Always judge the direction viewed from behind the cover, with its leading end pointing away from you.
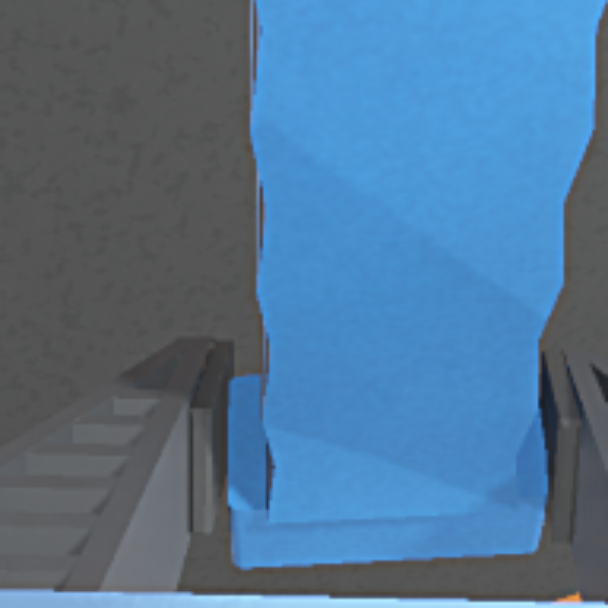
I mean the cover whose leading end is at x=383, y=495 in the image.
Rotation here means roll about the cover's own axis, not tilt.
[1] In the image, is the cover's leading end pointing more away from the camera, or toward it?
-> away

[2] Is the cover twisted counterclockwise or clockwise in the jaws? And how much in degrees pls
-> counterclockwise, 5.4°
